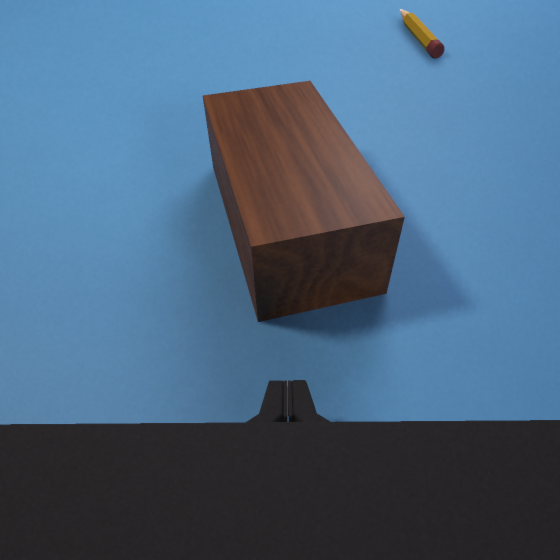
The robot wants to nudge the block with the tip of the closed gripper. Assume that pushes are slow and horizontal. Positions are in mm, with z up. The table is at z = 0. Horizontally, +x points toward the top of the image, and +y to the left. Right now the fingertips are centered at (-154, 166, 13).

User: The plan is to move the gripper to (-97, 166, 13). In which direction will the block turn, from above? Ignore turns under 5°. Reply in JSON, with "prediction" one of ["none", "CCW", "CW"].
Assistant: {"prediction": "none"}

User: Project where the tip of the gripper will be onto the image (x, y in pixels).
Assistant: (286, 268)

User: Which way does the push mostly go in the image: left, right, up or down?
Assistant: up

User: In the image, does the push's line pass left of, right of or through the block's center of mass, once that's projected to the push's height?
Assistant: Through it

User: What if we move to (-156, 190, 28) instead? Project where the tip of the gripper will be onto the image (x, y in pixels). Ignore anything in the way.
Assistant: (202, 381)

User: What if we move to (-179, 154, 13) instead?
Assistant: (332, 484)
